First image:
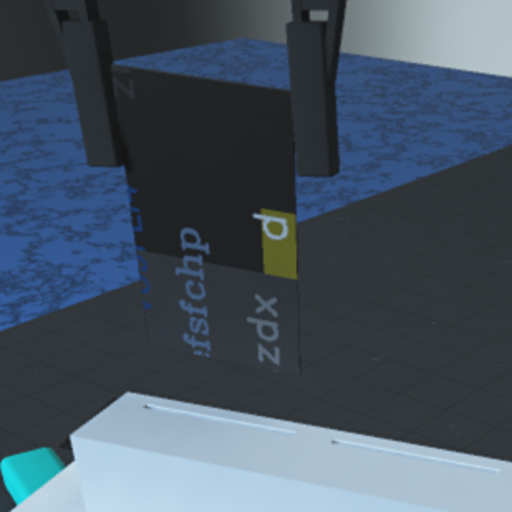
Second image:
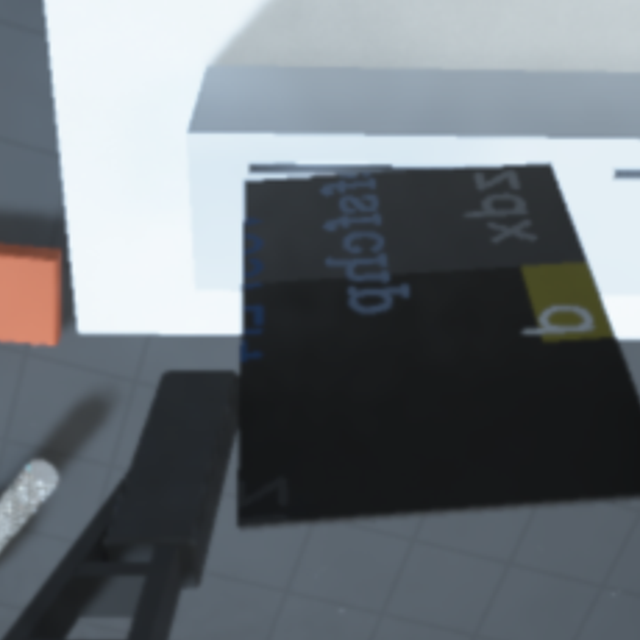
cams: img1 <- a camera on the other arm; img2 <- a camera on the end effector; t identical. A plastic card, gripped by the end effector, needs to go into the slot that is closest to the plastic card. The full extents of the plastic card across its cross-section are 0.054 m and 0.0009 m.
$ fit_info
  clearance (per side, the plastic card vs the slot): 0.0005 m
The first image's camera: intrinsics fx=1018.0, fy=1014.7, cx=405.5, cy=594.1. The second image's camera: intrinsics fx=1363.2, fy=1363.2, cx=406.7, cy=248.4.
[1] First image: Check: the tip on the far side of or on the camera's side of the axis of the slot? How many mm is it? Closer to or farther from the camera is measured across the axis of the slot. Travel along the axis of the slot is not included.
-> far side, 6.8 mm
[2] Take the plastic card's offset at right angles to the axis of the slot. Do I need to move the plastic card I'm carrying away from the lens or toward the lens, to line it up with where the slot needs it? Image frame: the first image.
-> I need to move it toward the lens.
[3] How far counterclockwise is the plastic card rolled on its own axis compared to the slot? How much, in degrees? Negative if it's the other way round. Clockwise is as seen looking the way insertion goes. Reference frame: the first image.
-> 3
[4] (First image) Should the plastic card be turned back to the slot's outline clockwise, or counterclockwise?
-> clockwise
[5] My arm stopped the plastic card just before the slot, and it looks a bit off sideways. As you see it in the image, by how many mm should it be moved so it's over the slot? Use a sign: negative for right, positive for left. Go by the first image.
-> +4.2 mm
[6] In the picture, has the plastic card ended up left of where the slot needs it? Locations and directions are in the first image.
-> No
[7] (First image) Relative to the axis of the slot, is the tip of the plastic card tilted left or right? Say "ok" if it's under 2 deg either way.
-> ok
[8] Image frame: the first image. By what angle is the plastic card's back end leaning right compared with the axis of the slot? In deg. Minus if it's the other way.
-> 1
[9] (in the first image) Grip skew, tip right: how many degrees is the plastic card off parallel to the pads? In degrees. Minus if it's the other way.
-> -6
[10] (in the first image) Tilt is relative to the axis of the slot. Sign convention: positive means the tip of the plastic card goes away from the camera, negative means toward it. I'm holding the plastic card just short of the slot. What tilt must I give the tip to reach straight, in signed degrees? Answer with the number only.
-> -5
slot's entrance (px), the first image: [217, 419]
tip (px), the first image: [223, 359]
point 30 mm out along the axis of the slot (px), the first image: [207, 334]
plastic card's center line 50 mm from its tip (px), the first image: [211, 208]
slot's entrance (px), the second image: [395, 170]
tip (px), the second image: [398, 172]
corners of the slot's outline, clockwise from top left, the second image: [251, 163], [538, 167], [537, 177], [251, 173]
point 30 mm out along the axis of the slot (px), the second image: [398, 244]
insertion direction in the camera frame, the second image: [-0.02, -0.47, 0.88]
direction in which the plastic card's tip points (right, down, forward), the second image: [-0.09, -0.53, 0.84]
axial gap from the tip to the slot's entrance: 18.0 mm
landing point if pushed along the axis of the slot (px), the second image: [396, 131]
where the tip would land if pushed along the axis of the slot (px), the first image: [229, 409]
